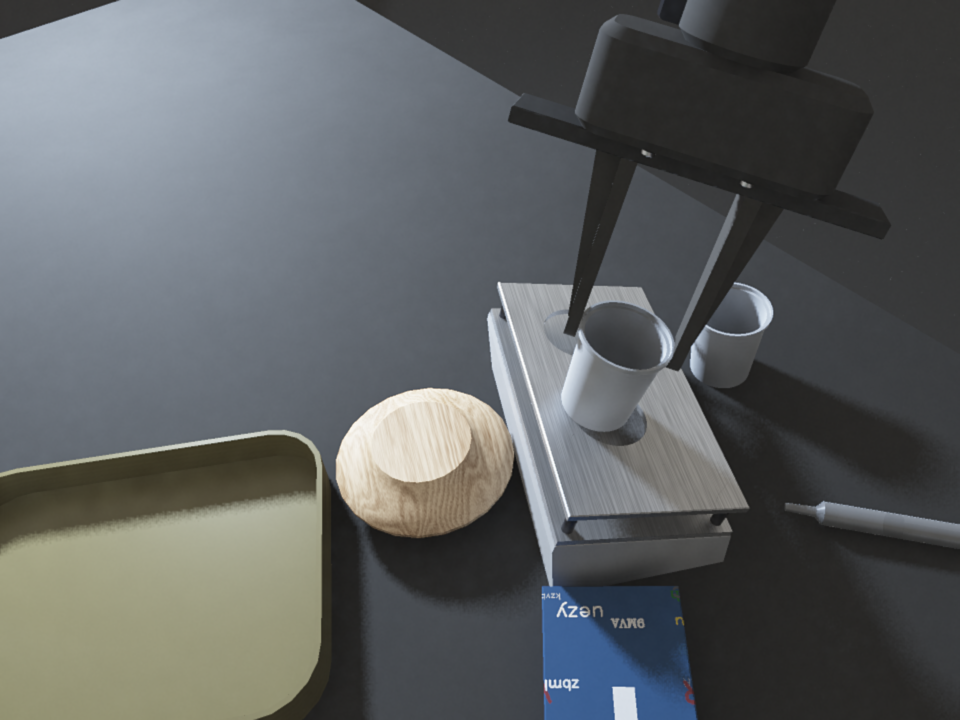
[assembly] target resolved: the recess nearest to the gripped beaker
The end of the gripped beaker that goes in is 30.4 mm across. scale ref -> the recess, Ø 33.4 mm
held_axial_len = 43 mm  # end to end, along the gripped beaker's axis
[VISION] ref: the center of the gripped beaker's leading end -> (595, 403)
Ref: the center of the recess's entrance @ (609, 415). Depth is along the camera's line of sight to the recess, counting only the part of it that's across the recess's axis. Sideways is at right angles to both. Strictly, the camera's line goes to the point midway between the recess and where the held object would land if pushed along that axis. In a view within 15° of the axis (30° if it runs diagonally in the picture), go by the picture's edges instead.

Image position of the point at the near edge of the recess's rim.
(598, 441)
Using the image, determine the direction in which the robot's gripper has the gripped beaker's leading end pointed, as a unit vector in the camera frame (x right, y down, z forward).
[-0.18, 0.66, 0.72]
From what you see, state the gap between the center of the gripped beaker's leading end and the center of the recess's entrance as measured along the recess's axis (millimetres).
1.0
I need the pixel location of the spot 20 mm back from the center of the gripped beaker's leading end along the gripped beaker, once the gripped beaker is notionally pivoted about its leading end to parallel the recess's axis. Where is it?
(609, 371)
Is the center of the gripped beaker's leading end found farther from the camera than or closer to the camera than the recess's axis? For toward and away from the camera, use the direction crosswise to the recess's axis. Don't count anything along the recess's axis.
Farther
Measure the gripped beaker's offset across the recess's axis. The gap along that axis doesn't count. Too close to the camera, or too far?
Too far.
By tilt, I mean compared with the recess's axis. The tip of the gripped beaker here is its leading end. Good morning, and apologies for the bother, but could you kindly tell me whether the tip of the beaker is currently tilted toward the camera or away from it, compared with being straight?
Away
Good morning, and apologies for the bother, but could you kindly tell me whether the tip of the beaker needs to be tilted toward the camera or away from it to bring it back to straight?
Toward
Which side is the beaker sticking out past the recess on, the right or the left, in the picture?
left
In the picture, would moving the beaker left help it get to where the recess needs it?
No
